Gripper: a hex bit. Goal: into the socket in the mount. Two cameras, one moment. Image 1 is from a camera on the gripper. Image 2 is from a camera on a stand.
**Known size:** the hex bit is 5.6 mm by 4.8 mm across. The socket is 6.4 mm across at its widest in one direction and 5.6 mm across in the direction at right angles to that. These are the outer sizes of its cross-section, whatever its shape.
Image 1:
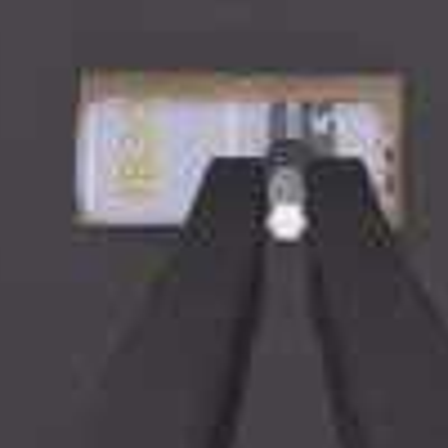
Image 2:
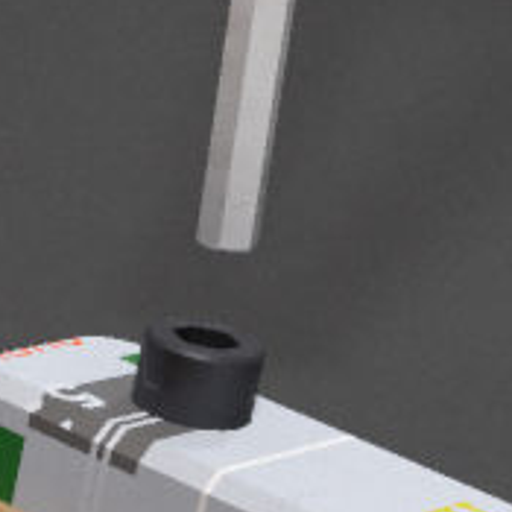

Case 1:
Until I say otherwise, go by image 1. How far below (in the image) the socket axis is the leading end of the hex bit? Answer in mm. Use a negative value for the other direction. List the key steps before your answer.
Tip at [286, 180], socket at [289, 173]
Gap along the axis ≈ 8.7 mm
Pushed straight in, it lands at [289, 173]
Its miss has a component of 0.4 px up in the image
Scale that way ≈ 5.6 px/mm
Offset = 0.4 / 5.6 = 0.1 mm
So: -0.1
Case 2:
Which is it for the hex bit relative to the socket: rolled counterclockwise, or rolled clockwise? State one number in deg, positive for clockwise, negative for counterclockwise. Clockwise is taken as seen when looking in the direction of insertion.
-21
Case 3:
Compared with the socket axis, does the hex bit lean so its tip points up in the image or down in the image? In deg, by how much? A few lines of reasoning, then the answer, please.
Tip at [286, 180]
50 mm back along its center line: [286, 219]
If it were straight, that would be at [266, 235]
The difference has a component of 16.3 px up in the image
At about 7.6 px/mm, that's 16.3 / 7.6 = 2.1 mm
Its tail end leans asin(2.1 / 50) = 2° that way, so its tip points down in the image
So: Down, 2°
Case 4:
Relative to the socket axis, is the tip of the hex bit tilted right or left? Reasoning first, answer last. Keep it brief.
Tip at [286, 180]
50 mm back along its center line: [286, 219]
If it were straight, that would be at [266, 235]
The difference has a component of 20.0 px right
At about 7.56 px/mm, that's 20.0 / 7.56 = 2.6 mm
Its tail end leans asin(2.6 / 50) = 3° that way, so its tip points left
So: Left
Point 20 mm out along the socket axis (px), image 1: [283, 191]
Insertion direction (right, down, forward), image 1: [0.05, 0.02, 1.00]
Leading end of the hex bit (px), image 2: [226, 245]
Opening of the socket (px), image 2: [206, 337]
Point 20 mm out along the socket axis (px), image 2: [254, 121]
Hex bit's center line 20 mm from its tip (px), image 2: [260, 21]
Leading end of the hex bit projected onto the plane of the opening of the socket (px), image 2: [205, 337]
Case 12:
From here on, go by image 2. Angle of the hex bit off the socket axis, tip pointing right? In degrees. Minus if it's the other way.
4
